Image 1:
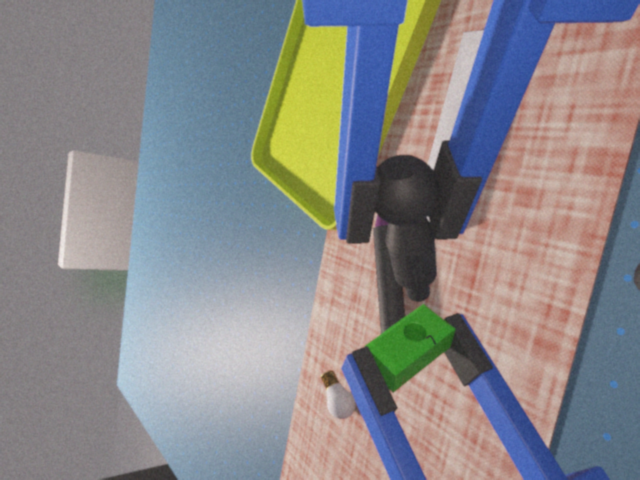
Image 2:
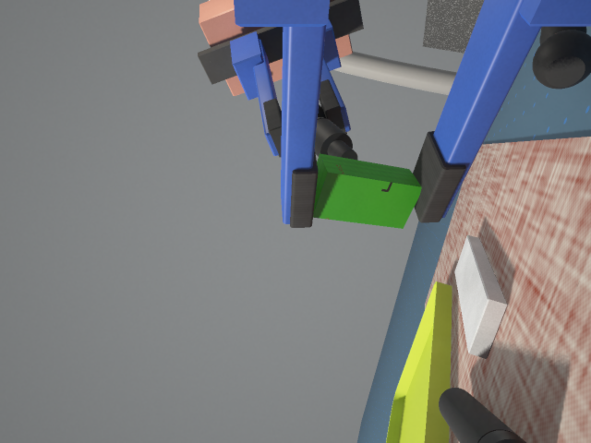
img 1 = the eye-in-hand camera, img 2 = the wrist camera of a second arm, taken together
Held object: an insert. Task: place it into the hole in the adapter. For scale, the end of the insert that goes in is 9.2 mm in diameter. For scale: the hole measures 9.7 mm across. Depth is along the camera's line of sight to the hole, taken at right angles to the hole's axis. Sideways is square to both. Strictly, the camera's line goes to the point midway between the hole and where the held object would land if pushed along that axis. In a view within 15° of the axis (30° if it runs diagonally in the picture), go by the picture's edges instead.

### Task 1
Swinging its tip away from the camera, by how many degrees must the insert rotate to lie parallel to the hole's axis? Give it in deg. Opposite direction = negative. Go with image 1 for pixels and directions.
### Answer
-5

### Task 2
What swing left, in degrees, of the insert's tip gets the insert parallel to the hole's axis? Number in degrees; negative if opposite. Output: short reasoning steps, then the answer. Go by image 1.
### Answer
Tip at (418, 293)
50 mm back along its center line: (404, 196)
If it were straight, that would be at (434, 190)
The difference has a component of 28.6 px left
At about 3.13 px/mm, that's 28.6 / 3.13 = 9.1 mm
Its rear end leans asin(9.1 / 50) = 10° that way, so its tip points right
Answer: 10

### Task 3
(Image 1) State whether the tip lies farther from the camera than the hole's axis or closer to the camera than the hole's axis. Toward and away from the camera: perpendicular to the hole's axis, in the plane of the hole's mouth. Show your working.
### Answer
Image 1: tip at (418, 293), hole at (414, 331)
Image 2: tip at (348, 160), hole at (360, 179)
Let g be the gap along the axis, d the offset away from image 1's camera, and s the offset to the right in image 1
s ≈ -0.9 mm
In image 1 it looks 15.2 mm out along the axis: 0.61 g + 0.79 d = 15.2
In image 2 it looks 9.9 mm out along the axis: 0.58 g - 0.81 d + 0.13 s = 9.9
Solving: g = 21.2 mm, d = 2.8 mm
Answer: Farther

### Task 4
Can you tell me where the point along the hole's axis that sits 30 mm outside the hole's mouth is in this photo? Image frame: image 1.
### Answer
(422, 283)

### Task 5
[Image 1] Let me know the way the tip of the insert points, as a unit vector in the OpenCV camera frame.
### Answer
[0.24, 0.71, 0.66]

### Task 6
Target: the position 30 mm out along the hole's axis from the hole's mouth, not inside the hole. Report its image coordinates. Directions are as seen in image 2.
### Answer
(341, 145)

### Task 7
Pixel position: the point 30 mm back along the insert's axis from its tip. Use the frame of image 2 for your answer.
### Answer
(321, 136)

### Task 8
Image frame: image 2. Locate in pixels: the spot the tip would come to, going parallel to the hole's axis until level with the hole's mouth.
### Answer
(362, 185)

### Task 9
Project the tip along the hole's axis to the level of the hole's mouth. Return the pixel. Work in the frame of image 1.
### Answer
(413, 326)
